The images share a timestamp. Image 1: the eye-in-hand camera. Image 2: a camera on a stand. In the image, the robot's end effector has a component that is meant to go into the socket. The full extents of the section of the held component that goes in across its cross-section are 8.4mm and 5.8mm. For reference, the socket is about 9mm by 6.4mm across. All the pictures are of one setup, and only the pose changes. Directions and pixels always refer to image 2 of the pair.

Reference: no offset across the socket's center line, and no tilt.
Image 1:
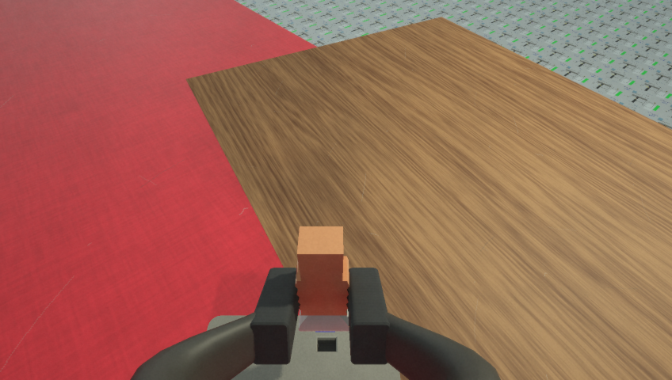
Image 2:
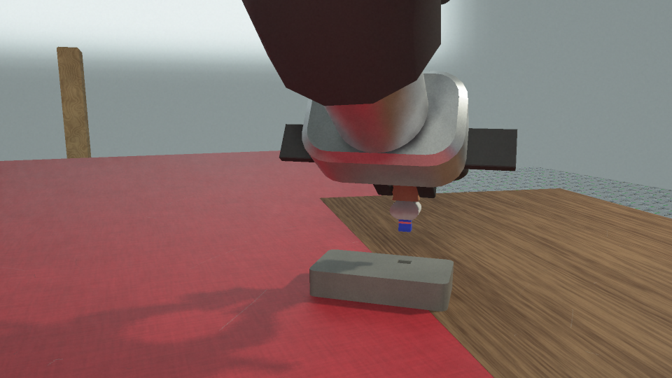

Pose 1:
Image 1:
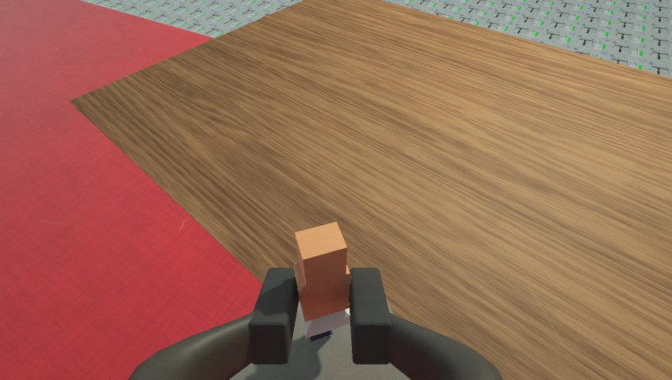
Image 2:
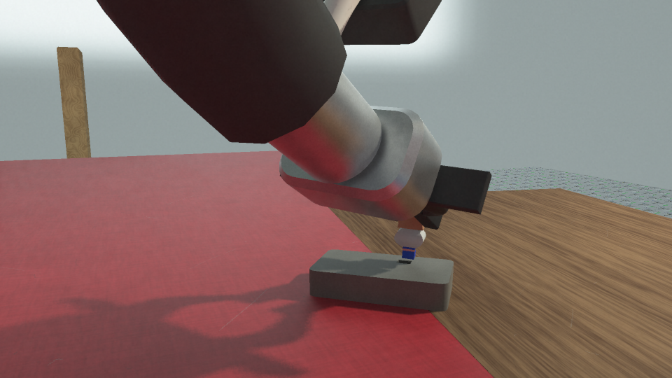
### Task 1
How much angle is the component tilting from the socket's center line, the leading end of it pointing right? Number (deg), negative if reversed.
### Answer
-2.8
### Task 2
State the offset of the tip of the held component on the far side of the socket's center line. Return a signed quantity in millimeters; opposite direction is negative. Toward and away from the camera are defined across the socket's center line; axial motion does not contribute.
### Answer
-0.4
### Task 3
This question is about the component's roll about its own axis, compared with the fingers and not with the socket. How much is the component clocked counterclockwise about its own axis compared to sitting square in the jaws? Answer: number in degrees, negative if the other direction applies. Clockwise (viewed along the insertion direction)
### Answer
18.2
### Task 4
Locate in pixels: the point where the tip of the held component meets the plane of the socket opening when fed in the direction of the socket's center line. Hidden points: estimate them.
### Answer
[408, 262]

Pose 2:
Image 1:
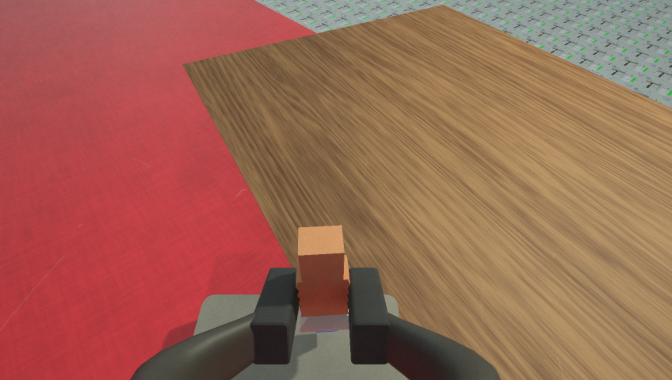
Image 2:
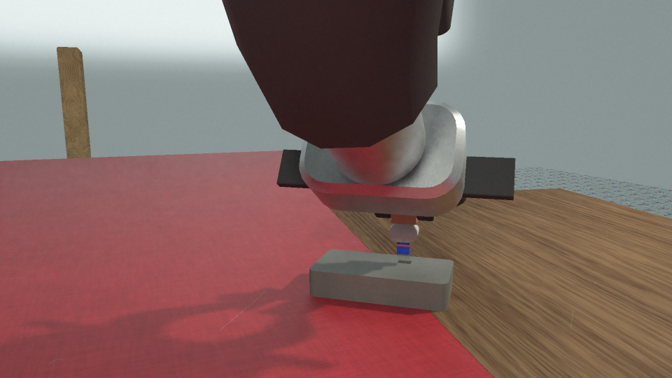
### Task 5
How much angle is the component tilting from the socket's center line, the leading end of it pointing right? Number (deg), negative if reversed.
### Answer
0.0
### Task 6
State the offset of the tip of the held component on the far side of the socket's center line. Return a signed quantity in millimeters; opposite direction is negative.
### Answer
-3.8
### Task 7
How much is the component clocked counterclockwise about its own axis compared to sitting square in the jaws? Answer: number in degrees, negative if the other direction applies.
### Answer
3.7
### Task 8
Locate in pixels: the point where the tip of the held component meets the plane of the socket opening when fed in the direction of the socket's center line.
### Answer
[402, 263]

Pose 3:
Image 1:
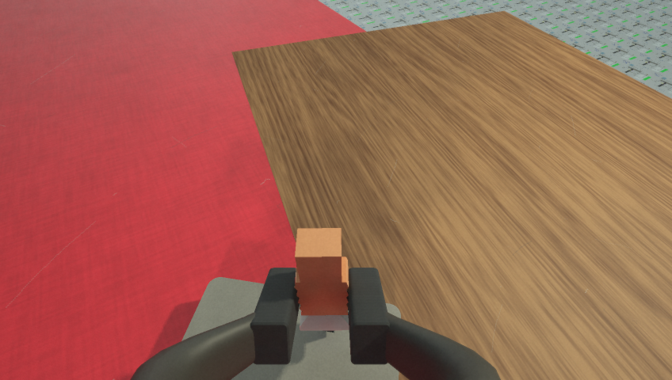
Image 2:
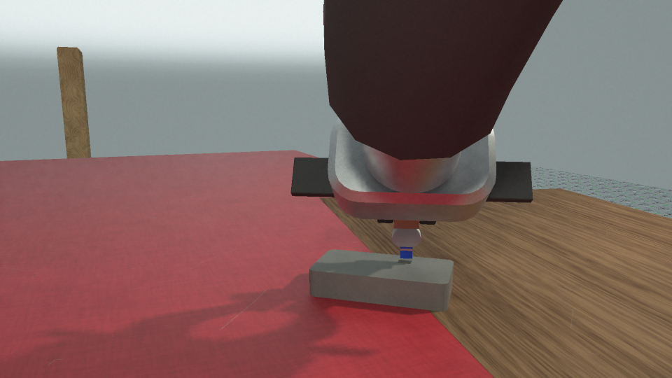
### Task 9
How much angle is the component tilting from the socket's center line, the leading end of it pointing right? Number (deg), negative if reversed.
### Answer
1.1
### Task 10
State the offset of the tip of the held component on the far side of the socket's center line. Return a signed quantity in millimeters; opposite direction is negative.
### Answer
-1.9
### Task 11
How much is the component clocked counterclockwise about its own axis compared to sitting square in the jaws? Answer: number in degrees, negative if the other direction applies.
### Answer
0.0
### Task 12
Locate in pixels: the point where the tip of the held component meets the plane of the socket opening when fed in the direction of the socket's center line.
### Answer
[405, 262]

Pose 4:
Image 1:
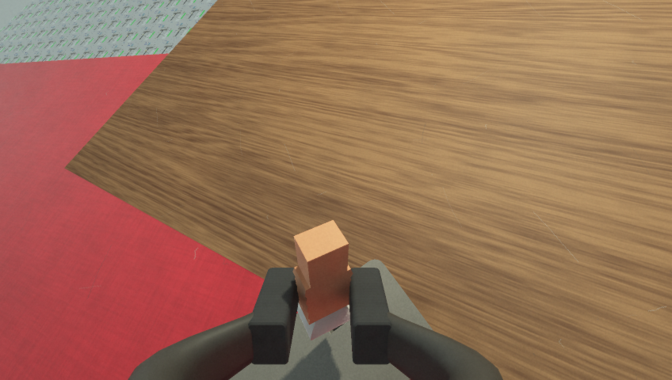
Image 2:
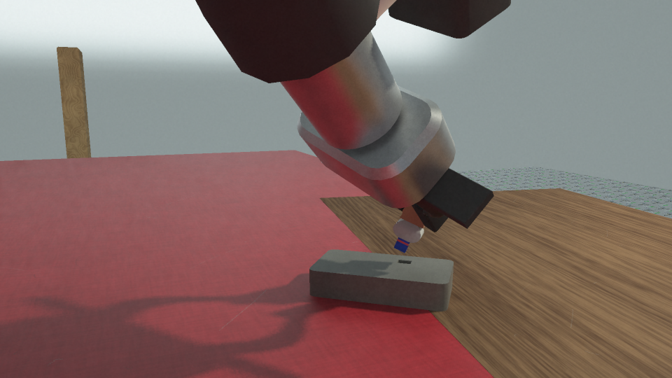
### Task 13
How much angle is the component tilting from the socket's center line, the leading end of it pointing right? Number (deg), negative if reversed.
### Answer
-21.2
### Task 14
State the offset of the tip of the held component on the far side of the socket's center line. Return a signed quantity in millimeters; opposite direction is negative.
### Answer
-1.8
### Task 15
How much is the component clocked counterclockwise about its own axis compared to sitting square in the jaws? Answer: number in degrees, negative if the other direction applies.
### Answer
27.6
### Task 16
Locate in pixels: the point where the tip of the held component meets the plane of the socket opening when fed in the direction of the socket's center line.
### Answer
[399, 262]

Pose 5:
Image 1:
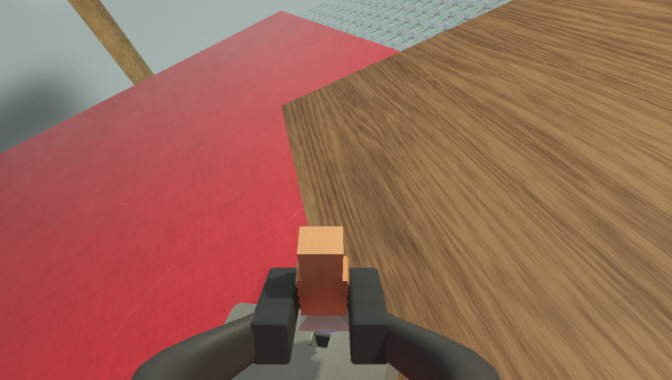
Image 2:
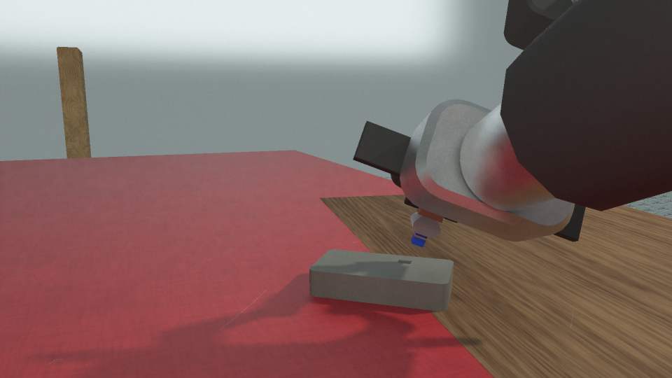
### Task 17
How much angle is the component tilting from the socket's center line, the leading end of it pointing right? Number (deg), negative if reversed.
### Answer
-20.9
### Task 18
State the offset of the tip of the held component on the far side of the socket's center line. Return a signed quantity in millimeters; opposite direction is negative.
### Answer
-0.1
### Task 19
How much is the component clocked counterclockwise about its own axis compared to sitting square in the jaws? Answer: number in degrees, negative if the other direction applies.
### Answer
0.0
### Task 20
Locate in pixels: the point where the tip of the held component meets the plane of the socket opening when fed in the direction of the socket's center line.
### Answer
[416, 262]
